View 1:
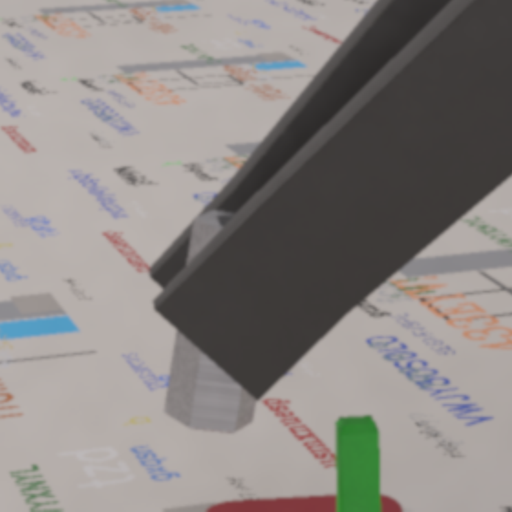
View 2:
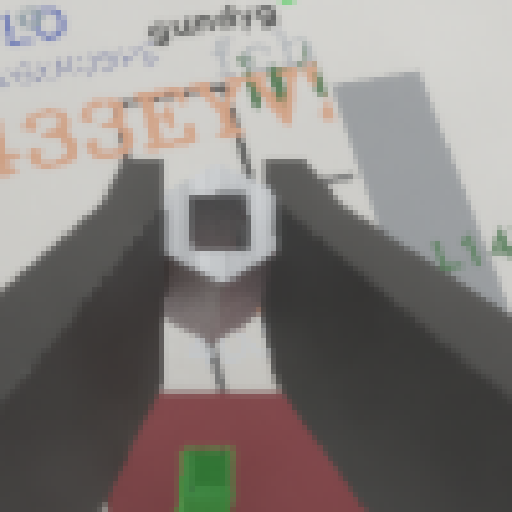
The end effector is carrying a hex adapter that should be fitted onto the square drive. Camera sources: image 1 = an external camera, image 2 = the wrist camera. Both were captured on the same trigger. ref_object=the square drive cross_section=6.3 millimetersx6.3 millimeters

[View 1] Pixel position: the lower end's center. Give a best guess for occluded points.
[208, 418]

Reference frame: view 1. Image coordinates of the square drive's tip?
[357, 420]

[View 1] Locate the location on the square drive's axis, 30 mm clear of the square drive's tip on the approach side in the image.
[353, 233]

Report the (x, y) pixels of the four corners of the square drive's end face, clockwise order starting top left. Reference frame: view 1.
[338, 415], [371, 413], [375, 424], [342, 426]

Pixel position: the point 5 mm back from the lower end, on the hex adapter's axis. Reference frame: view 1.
[213, 387]

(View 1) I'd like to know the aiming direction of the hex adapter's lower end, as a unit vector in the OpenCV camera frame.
[-0.16, 0.97, 0.17]

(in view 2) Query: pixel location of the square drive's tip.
[208, 469]

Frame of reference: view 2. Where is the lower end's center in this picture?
[209, 292]

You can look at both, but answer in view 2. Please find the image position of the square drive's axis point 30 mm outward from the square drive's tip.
[221, 379]

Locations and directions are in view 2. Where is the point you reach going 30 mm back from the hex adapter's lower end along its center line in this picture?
[219, 226]

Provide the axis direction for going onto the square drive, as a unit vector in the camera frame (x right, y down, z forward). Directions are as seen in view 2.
[-0.01, 0.57, 0.82]

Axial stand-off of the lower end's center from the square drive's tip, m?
0.0014 m

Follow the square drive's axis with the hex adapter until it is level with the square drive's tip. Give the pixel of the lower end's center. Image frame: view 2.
[209, 296]

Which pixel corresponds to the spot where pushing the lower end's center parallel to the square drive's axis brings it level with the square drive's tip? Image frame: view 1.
[208, 426]

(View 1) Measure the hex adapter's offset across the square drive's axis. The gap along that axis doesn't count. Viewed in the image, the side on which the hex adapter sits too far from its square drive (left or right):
Left

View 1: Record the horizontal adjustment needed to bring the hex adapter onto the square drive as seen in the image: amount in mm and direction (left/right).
23.2 mm right

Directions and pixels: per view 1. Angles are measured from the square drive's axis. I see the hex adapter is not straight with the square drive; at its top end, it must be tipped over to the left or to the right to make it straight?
It must be tipped to the left.

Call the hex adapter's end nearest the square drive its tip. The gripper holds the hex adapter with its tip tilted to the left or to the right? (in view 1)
The tip is tilted to the left.

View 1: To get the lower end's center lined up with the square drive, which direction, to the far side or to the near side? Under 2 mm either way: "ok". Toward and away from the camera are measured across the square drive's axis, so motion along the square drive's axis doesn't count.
ok

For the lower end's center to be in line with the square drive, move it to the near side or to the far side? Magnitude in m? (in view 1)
far side, 0.0014 m

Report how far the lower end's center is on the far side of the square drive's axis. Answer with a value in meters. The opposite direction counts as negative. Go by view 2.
0.0231

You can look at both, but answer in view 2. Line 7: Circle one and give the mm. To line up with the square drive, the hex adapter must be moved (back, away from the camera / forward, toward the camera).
Forward, toward the camera, 23.1 mm
